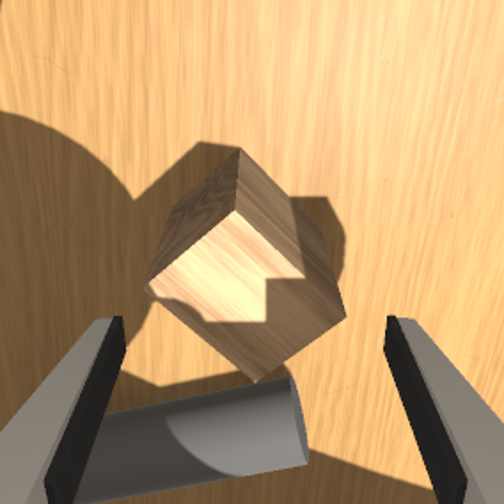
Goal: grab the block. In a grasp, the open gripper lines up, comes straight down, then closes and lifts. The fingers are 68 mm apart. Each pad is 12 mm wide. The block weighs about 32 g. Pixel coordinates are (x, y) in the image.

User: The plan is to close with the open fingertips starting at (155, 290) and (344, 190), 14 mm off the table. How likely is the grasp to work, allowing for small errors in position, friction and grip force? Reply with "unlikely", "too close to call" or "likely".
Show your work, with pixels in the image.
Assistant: Way in: clear.
The fingers overlap it by 29 mm from their tips.
Width at the pads: 33 mm
Once gripped, the pads press on it about 10° from head-on.
Weight: about 32 g
Center of mass: (246, 253), 1 mm horizontally from the middle of where it's gripped
The pads can hold that.
Answer: likely
